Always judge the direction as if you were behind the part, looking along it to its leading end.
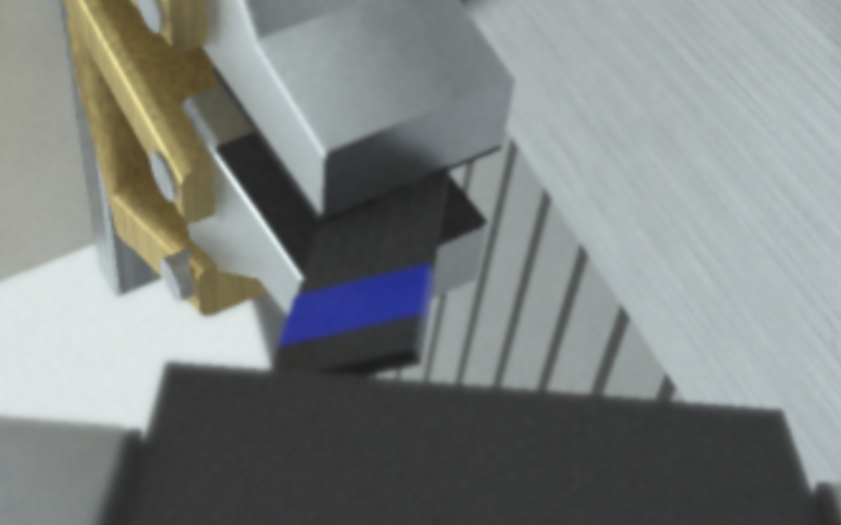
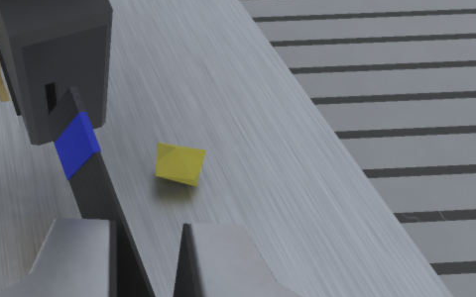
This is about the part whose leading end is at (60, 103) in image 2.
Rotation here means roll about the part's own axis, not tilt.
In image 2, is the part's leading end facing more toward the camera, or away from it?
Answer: away
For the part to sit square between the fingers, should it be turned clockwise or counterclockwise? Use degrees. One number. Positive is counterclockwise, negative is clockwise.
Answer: 26
